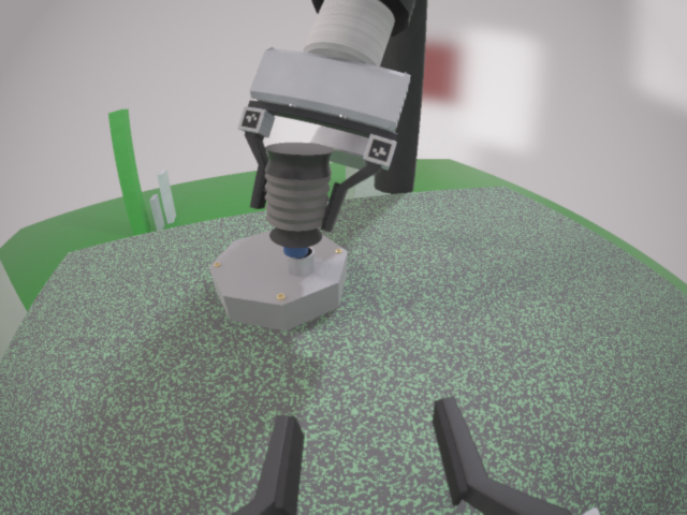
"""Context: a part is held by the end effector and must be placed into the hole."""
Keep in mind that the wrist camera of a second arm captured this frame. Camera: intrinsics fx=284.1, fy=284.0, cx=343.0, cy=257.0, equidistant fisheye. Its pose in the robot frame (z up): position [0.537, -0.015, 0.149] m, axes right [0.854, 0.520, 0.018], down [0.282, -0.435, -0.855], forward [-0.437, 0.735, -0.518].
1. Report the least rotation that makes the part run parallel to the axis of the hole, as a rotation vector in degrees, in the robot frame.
[2, -5, 0]
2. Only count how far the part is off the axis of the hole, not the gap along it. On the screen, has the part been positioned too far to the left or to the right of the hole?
It has been positioned too far to the left.
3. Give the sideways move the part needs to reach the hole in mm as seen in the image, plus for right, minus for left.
+3.2 mm
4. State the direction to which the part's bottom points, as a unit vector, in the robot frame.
[-0.08, -0.03, -1.00]
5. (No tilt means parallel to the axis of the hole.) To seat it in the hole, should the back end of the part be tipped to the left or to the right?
left
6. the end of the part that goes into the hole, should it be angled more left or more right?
right
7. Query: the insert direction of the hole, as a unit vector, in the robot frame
[0.00, 0.00, -1.00]
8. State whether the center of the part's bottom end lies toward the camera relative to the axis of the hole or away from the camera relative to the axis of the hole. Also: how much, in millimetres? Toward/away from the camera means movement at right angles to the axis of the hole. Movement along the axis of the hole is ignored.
Toward, 7.4 mm
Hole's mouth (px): (299, 251)
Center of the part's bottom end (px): (295, 251)
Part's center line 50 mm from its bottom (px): (297, 186)
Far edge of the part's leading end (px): (295, 245)
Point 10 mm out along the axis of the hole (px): (299, 240)
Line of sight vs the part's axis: 58.6°
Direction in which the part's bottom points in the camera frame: [-0.10, 0.84, 0.53]
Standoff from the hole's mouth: 4.6 mm
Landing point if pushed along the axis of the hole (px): (296, 257)
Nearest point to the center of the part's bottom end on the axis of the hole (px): (299, 246)
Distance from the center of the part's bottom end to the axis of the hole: 8.1 mm
